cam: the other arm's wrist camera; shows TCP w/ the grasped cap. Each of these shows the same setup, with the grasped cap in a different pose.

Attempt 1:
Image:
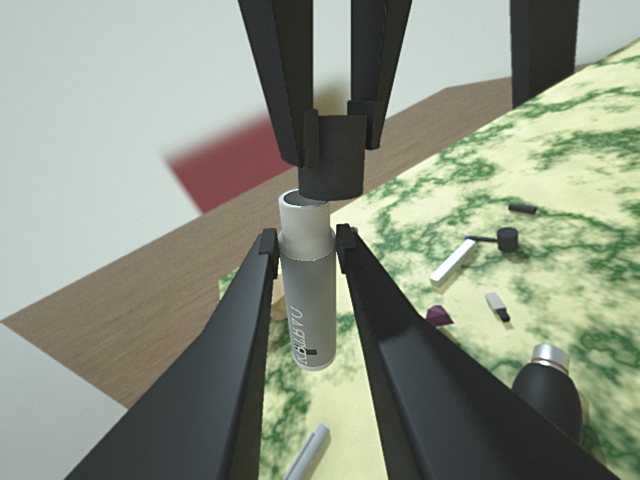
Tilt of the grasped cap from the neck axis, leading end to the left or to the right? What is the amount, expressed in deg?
left, 1°
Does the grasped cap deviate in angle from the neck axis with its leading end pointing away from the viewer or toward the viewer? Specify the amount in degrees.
toward, 8°
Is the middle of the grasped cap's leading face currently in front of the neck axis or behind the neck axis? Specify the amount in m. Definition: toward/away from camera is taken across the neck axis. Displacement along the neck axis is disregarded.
in front, 0.0004 m
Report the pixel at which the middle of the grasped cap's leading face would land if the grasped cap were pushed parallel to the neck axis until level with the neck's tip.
[330, 196]
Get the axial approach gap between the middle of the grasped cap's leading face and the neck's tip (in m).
0.0017 m

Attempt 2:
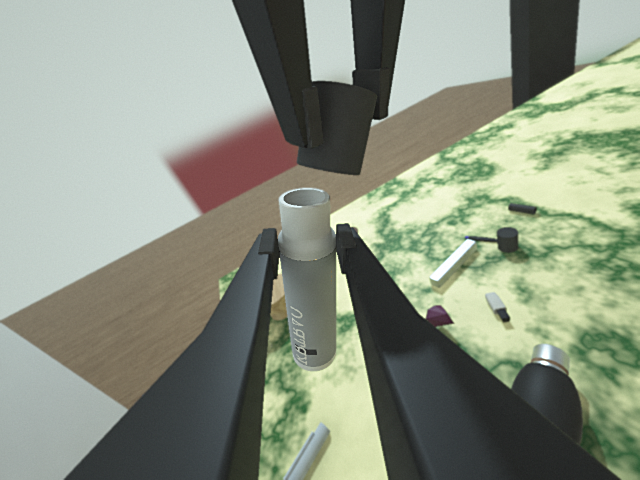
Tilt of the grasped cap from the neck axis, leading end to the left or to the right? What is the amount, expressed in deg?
left, 12°
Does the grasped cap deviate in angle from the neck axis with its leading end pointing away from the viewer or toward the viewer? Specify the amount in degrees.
toward, 12°
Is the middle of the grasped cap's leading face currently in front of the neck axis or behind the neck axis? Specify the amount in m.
behind, 0.0027 m
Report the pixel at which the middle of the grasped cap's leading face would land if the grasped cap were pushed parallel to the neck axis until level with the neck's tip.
[328, 193]
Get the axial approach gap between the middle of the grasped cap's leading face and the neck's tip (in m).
0.0094 m

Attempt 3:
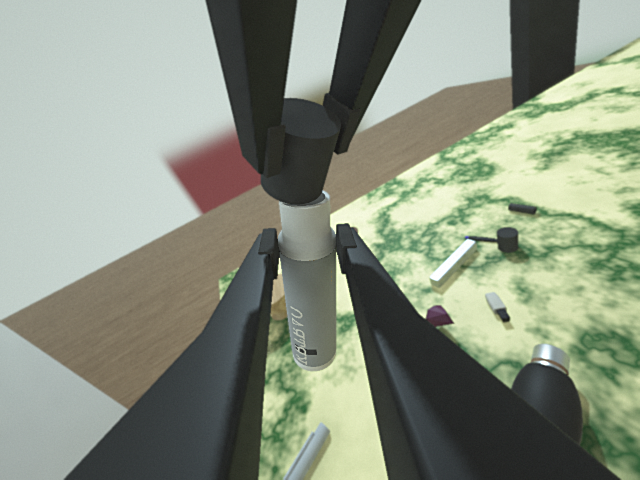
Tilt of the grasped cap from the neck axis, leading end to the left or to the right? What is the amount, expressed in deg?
left, 12°
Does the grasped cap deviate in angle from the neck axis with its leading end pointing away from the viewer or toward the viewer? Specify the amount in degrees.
away, 21°
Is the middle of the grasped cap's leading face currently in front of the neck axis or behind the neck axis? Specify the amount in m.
behind, 0.0034 m
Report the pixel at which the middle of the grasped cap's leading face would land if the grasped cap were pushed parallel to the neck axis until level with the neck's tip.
[293, 194]
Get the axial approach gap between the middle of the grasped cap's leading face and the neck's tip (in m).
0.0047 m

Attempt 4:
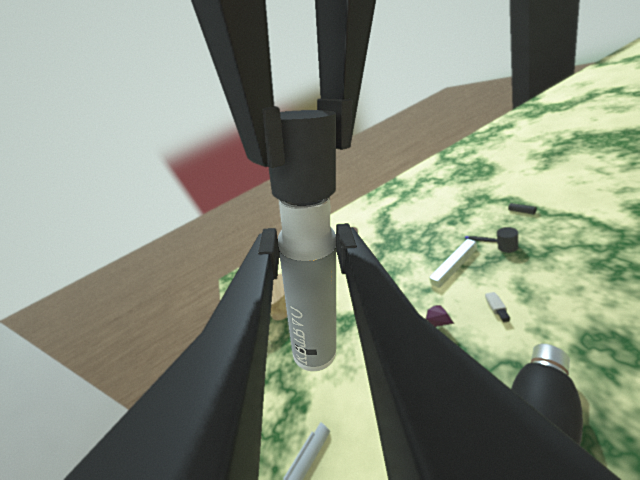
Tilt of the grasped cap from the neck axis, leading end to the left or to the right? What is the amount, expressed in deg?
0°
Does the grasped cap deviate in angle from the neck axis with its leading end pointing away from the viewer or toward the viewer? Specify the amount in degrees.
0°
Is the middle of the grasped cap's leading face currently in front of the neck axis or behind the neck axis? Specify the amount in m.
0.0000 m
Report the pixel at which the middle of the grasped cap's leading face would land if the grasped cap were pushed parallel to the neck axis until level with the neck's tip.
[304, 197]
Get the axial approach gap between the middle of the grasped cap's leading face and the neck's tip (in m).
0.0027 m

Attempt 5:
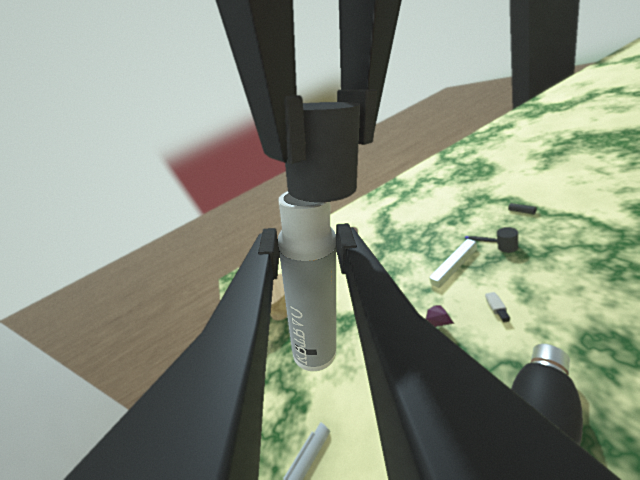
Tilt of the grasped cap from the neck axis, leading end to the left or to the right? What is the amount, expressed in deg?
0°
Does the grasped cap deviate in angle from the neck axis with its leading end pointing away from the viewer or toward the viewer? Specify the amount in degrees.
0°
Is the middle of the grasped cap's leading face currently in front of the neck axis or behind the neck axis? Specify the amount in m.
in front, 0.0064 m
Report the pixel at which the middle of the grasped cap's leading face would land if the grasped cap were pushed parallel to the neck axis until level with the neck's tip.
[322, 203]
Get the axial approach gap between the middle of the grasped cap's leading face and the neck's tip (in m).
0.0055 m

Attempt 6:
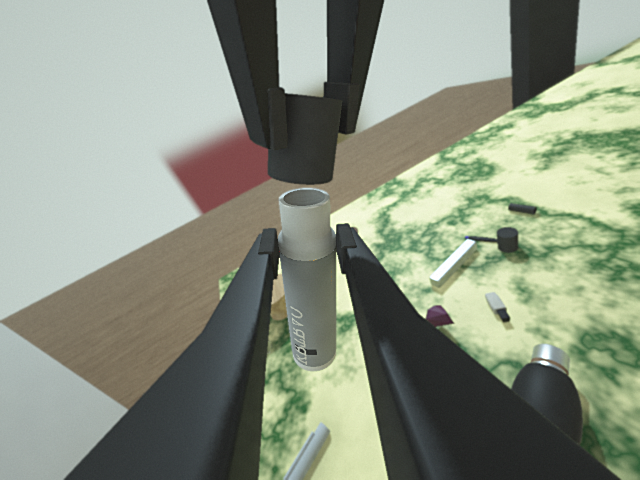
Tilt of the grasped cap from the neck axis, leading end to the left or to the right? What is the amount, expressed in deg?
left, 8°
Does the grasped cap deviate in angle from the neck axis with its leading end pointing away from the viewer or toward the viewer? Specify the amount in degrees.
toward, 5°
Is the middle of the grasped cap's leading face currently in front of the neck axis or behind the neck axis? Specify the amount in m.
behind, 0.0014 m
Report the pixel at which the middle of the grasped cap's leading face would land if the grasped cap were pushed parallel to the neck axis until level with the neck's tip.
[301, 195]
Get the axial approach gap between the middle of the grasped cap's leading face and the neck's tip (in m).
0.0077 m

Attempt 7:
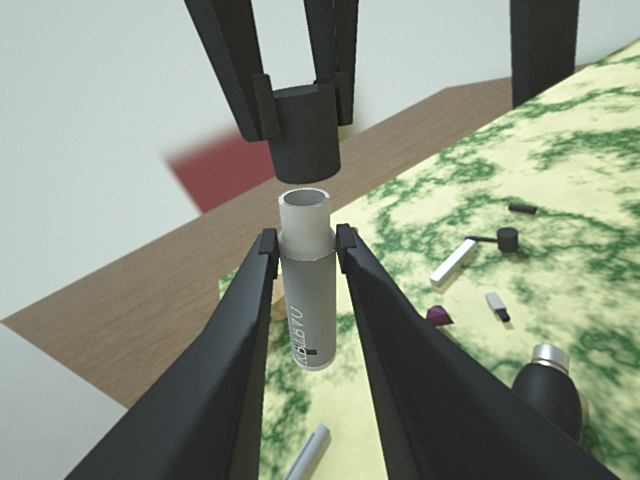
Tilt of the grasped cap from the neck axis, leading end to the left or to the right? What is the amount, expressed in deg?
right, 6°
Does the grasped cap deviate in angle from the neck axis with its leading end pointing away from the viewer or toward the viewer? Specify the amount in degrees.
away, 4°
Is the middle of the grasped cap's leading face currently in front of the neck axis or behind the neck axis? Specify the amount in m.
behind, 0.0011 m
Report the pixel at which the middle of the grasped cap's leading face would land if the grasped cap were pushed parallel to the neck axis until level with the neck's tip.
[309, 195]
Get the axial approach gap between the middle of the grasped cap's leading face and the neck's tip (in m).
0.0096 m

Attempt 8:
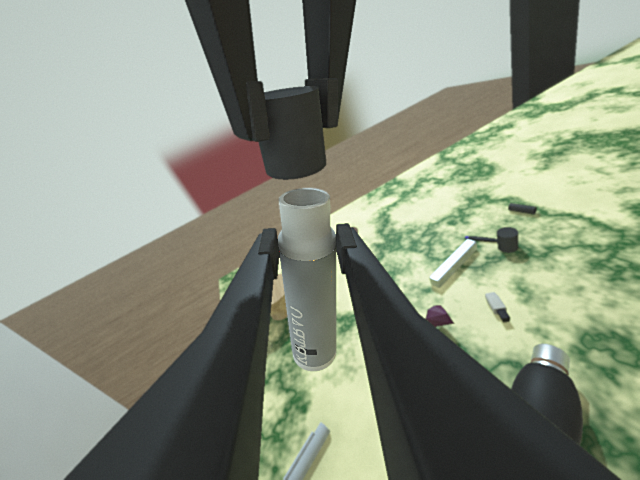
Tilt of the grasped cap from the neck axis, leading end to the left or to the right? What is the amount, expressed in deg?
right, 5°
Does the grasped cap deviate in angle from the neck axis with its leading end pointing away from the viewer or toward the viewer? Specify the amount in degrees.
away, 4°
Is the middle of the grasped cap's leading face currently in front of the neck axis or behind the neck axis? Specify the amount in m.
behind, 0.0088 m
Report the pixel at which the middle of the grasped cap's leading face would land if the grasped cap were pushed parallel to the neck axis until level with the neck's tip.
[298, 188]
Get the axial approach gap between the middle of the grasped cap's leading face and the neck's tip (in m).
0.0089 m
